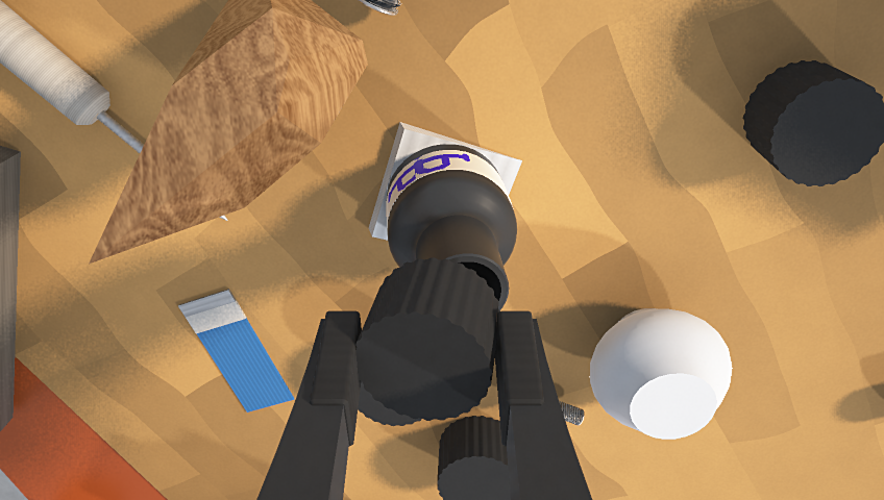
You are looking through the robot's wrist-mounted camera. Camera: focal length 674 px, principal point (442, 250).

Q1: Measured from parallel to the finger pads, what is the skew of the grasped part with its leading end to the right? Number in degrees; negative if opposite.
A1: 9
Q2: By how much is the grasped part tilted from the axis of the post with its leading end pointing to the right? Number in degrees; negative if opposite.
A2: 14
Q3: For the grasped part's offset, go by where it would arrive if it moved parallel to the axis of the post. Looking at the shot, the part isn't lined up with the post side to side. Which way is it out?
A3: Left
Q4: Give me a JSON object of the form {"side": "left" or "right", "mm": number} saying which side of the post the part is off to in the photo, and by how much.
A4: {"side": "left", "mm": 5.7}
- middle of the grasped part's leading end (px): (437, 311)
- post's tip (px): (464, 293)
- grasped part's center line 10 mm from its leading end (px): (428, 344)
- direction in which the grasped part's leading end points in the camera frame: [0.16, -0.51, 0.84]
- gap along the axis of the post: 5.4 mm
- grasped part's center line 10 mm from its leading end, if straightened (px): (442, 344)
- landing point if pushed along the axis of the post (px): (435, 295)
